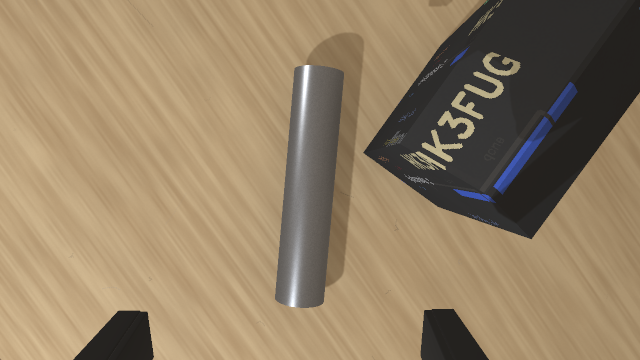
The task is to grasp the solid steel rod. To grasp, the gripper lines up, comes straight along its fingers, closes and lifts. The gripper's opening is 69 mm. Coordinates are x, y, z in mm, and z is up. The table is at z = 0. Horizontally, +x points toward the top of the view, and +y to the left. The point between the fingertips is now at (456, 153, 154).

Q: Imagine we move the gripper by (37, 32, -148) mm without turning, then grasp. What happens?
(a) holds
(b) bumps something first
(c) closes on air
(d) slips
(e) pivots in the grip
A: b
